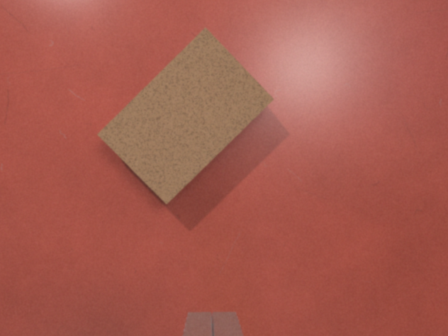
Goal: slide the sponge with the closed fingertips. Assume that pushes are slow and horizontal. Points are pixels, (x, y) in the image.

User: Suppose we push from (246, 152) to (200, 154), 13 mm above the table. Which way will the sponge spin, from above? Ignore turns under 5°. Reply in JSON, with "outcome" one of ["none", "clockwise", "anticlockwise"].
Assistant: {"outcome": "clockwise"}
